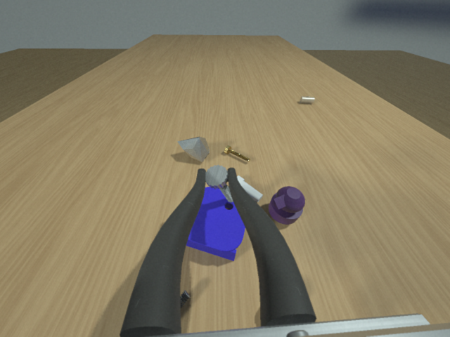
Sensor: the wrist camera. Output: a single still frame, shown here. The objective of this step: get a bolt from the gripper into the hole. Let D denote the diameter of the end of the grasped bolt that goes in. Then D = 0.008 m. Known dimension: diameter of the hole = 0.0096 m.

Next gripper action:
Swing the bolt's back end 15° to the right and 11° further from the camera, pivoting on its tip. Move the bolt 2 mm to the left and 7 mm nearer to the camera. Then slide it straight in.
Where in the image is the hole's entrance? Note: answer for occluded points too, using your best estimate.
(229, 205)
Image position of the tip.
(231, 199)
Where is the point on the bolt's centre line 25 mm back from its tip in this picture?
(224, 189)
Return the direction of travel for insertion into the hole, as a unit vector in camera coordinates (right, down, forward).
[-0.01, 0.67, 0.74]
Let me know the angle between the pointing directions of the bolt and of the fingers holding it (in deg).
64
